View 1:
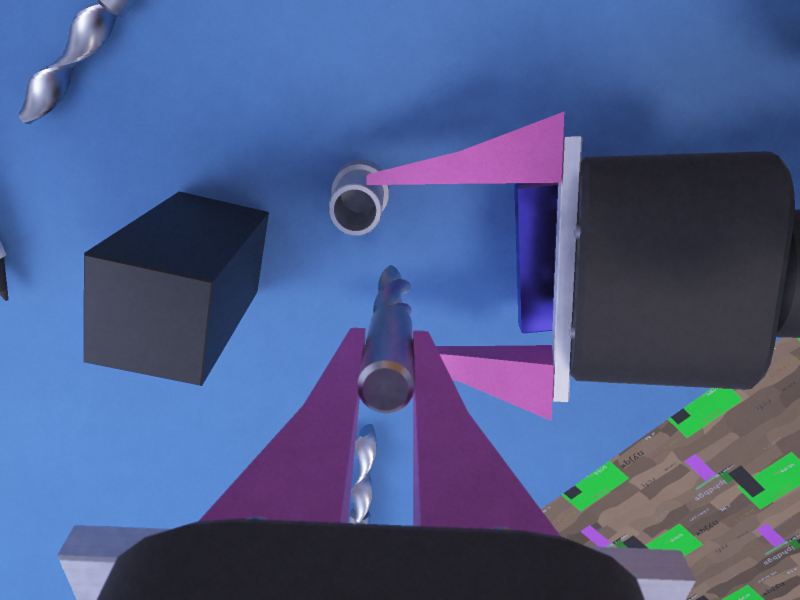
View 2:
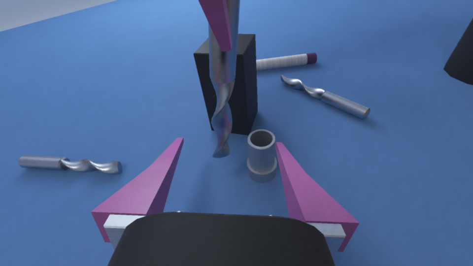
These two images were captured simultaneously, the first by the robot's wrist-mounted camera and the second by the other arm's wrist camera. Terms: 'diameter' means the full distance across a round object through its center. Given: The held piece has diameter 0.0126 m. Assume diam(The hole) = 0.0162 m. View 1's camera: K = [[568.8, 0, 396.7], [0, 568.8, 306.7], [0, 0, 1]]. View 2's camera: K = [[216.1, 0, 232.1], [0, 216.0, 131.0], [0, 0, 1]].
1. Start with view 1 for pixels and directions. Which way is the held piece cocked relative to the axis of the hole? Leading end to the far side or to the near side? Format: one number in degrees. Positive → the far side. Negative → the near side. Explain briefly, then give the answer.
If it were straight, the held piece would be seen about 22° from end-on
It's seen about 13° from end-on
Its rear end leans 22 - 13 = 9° to the near side, so its leading end points to the far side
Final answer: 9

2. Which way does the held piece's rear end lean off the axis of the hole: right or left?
left

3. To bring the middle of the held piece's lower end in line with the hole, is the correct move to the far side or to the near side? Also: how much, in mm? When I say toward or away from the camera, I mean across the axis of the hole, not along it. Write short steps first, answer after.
View 1: leading end at (395, 279), hole at (355, 210)
View 2: leading end at (221, 154), hole at (261, 138)
Let g be the gap along the axis, d the offset away from view 1's camera, and s the offset to the right in view 1
s ≈ 19.0 mm
In view 1 it looks 21.4 mm out along the axis: 0.27 g + 0.95 d - 0.15 s = 21.4
In view 2 it looks -10.5 mm out along the axis: 0.7 g + 0.09 d - 0.71 s = -10.5
Solving: g = 1.0 mm, d = 25.2 mm
Final answer: near side, 25.2 mm

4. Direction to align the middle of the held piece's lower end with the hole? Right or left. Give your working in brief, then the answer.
Leading end at (395, 279), hole at (355, 210)
Gap along the axis ≈ 1.1 mm
Pushed straight in, it lands at (395, 278)
Its miss has a component of 48.8 px right
Scale that way ≈ 2.57 px/mm
Offset = 48.8 / 2.57 = 19.0 mm
Final answer: left
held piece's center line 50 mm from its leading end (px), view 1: (391, 315)
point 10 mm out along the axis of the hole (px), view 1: (353, 217)
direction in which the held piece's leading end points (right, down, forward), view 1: [0.02, -0.27, 0.96]
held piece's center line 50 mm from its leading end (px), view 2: (222, 92)
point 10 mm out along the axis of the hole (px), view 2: (261, 128)
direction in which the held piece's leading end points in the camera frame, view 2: [-0.05, 0.72, 0.69]
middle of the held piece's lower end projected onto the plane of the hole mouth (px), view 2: (221, 155)

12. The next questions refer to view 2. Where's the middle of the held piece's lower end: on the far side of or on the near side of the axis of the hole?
near side

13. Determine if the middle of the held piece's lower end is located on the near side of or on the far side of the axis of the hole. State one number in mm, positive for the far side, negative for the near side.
-11.8

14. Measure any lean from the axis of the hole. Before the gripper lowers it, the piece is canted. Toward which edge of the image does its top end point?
Right
